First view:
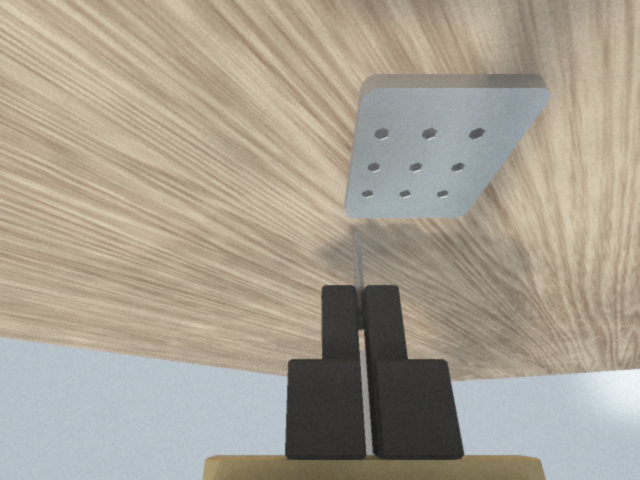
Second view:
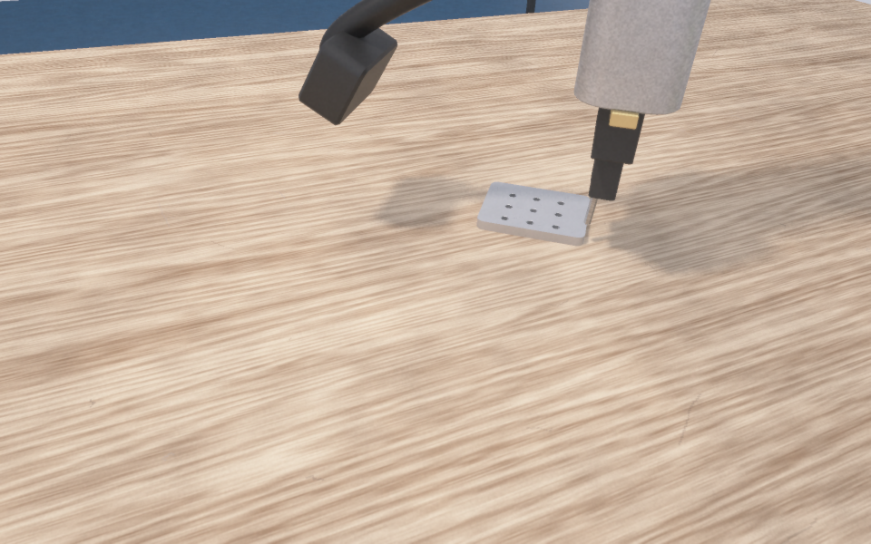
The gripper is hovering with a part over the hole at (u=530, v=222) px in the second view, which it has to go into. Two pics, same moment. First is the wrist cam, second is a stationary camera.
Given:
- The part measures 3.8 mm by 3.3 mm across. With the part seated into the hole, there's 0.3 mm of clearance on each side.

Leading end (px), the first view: (355, 233)
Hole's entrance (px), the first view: (373, 167)
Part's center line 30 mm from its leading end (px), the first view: (360, 307)
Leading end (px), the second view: (586, 223)
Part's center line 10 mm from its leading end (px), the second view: (591, 207)
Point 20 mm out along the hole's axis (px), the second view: (534, 191)
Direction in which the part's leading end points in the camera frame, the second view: [-0.10, 0.79, 0.60]
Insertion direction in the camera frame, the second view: [-0.04, 0.80, 0.59]
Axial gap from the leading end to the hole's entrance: 0.74 cm
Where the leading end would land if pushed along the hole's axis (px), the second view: (584, 234)
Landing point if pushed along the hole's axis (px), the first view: (354, 217)
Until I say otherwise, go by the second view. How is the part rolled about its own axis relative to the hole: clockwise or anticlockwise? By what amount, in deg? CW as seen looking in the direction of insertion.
Unclear from this view: somewhere between 10° clockwise and 20° anticlockwise. I'd look again from closer, or from another side.
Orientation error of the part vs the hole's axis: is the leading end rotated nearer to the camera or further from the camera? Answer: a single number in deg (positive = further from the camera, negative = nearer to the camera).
0
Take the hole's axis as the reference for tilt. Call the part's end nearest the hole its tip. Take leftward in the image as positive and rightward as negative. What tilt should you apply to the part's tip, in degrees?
-4°
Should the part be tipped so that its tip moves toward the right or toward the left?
Its tip should move toward the right.
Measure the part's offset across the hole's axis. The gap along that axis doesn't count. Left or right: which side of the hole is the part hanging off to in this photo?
right
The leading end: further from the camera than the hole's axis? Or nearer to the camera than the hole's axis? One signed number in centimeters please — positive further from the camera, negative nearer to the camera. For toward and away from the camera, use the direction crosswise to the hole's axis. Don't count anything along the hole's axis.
-0.34
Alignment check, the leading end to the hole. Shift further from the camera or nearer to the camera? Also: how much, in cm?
Further, 0.34 cm
